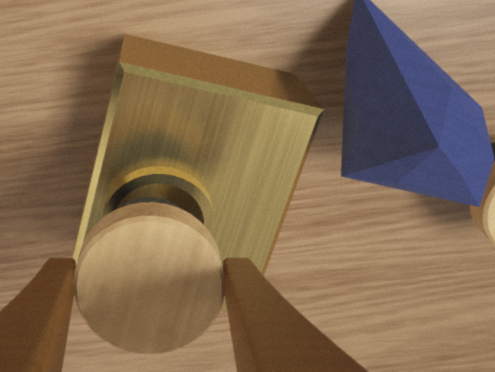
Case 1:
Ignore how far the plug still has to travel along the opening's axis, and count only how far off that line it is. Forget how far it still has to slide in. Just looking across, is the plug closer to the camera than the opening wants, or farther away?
farther away

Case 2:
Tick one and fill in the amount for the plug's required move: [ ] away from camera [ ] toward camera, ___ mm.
Toward camera, 1 mm

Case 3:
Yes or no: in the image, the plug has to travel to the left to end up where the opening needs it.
No

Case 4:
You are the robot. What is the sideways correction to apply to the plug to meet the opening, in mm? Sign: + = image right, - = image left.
+3 mm

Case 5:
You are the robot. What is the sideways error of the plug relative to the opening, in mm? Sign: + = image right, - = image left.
-3 mm

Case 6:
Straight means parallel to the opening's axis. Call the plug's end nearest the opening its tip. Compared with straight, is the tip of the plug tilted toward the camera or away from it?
The tip is tilted 7° away from the camera.

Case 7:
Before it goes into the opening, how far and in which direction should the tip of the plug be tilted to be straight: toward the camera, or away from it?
7° toward the camera

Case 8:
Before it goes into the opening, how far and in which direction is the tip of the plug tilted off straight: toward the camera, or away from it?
7° away from the camera
